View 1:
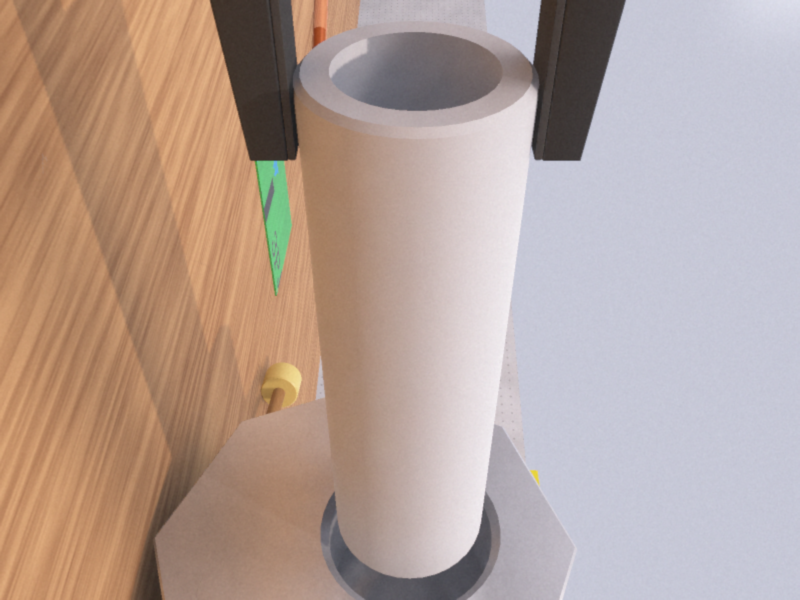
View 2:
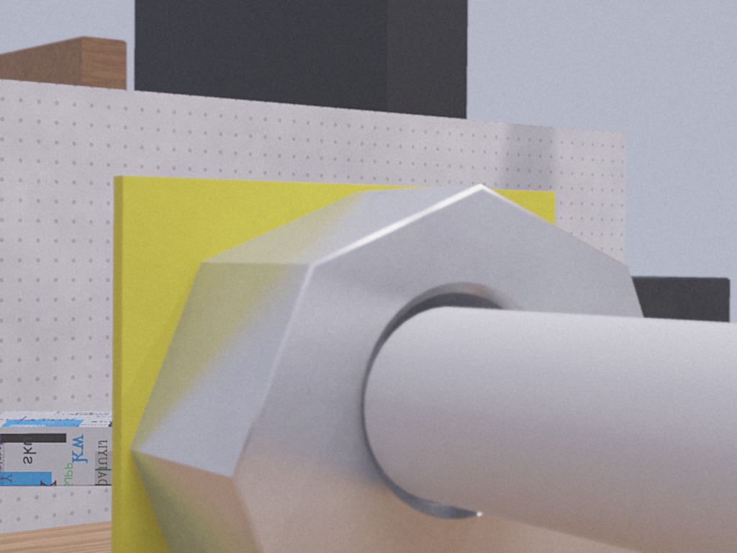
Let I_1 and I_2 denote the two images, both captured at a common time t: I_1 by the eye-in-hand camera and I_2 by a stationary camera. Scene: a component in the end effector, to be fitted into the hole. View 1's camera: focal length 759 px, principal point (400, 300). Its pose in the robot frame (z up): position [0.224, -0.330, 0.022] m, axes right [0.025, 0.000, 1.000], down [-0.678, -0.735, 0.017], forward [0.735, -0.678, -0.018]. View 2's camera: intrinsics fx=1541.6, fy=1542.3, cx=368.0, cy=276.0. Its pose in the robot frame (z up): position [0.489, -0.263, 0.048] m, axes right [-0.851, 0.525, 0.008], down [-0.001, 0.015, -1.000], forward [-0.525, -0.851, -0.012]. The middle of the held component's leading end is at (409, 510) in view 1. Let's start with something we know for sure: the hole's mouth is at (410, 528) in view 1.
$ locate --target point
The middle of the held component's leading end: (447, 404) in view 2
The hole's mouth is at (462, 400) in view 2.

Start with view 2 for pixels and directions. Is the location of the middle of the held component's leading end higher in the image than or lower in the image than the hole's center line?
Lower
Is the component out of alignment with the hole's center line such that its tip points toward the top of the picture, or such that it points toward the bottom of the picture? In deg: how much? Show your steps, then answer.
Tip at (447, 404)
50 mm back along its center line: (628, 431)
If it were straight, that would be at (628, 431)
The difference has a component of 0.0 px toward the bottom of the picture
At about 6.39 px/mm, that's 0.0 / 6.39 = 0.0 mm
Its tail end leans asin(0.0 / 50) = 0° that way
So: 0°
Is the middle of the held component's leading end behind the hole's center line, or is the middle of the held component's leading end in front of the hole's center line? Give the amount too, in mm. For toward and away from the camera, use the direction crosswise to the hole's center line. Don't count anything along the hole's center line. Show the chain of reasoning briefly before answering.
View 2: tip at (447, 404), hole at (462, 400)
View 1: tip at (409, 510), hole at (410, 528)
Let g be the gap along the axis, d the offset away from view 2's camera, and s the offset downward in view 2
s ≈ 1.0 mm
In view 2 it looks -2.7 mm out along the axis: 0.58 g + 0.81 d = -2.7
In view 1 it looks 4.3 mm out along the axis: 0.51 g - 0.85 d + 0.14 s = 4.3
Solving: g = 1.2 mm, d = -4.2 mm
So: In front, 4.2 mm
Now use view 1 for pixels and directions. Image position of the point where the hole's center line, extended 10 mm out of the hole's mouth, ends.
(410, 506)
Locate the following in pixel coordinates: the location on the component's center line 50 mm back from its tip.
(411, 376)
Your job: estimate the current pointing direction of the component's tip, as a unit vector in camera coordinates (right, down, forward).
[0.00, 0.74, 0.68]
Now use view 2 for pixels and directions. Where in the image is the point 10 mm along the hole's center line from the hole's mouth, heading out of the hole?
(493, 405)
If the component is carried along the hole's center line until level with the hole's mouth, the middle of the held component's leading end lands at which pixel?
(443, 403)
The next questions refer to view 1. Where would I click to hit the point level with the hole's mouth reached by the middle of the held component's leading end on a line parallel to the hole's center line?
(409, 513)
